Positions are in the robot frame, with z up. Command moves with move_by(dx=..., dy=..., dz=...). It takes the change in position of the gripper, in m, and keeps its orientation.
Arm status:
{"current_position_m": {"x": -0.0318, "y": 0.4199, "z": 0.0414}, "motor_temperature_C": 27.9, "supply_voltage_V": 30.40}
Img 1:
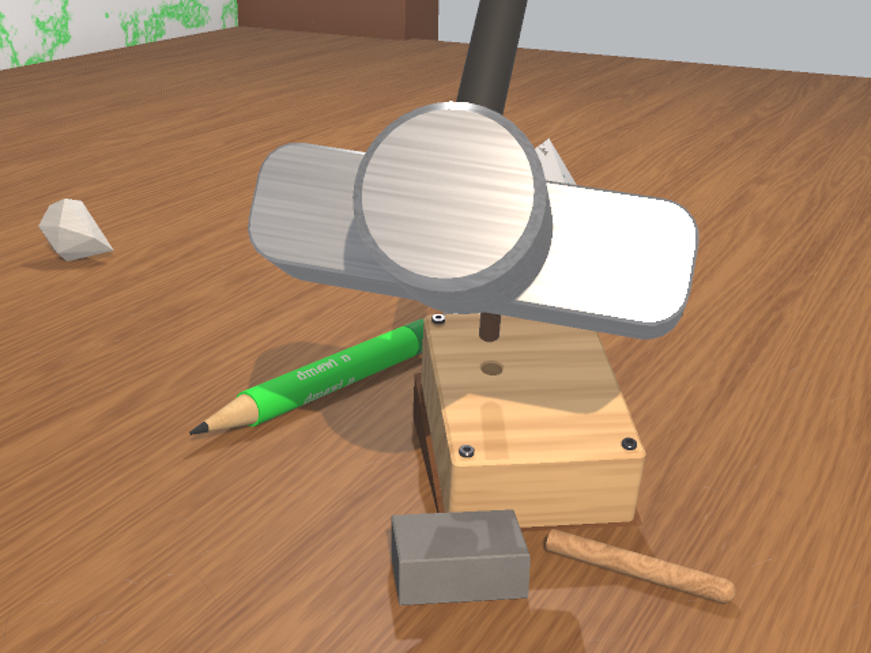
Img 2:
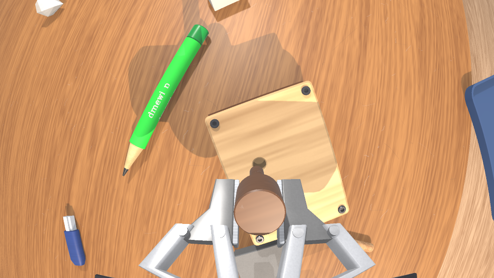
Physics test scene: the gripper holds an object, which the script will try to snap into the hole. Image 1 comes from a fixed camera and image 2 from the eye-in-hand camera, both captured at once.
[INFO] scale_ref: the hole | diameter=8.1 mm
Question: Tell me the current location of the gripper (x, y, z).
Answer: {"x": -0.0318, "y": 0.4199, "z": 0.0414}
